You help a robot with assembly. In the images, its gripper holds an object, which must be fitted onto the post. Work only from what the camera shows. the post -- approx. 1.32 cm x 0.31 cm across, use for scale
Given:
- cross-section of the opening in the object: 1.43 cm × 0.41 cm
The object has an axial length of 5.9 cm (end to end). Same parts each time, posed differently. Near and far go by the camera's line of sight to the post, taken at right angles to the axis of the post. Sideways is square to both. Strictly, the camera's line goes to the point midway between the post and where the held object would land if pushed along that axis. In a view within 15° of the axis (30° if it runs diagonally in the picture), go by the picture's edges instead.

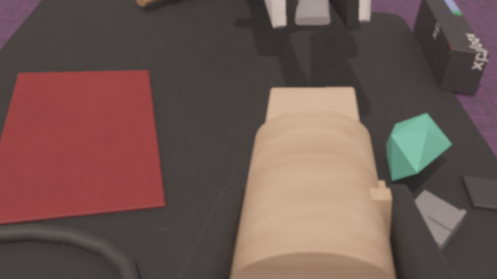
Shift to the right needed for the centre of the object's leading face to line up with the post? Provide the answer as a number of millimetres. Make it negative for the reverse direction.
0.0
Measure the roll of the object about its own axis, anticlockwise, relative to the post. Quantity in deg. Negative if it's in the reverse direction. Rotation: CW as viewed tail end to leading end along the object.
0
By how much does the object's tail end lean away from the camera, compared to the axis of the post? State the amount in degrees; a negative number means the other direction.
0
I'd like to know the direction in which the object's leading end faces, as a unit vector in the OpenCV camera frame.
[0.03, -0.41, 0.91]

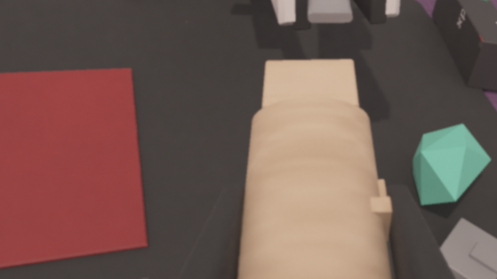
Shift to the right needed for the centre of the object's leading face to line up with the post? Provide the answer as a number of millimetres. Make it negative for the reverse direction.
+6.2
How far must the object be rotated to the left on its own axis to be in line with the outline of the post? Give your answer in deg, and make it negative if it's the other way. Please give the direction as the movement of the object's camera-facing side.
0
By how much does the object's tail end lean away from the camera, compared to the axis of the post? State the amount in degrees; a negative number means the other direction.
+12
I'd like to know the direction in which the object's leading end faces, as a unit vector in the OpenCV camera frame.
[0.01, -0.63, 0.78]

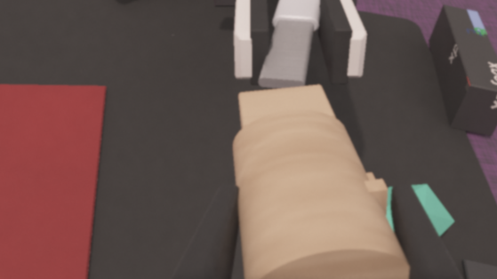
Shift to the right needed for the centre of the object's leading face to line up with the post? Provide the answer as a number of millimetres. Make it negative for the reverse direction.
-1.4
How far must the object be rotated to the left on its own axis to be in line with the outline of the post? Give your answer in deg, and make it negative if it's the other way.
-3
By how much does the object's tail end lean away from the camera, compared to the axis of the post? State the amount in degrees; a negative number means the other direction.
-8
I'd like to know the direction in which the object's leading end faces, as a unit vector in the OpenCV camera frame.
[-0.15, -0.40, 0.90]

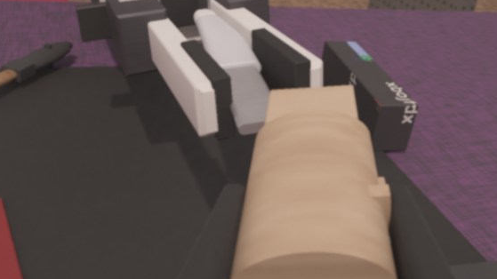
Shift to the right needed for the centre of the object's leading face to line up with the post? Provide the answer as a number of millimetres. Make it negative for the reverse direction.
-13.9
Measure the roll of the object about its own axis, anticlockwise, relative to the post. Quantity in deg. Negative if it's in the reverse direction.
+4
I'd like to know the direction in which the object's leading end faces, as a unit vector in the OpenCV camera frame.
[0.03, -0.41, 0.91]
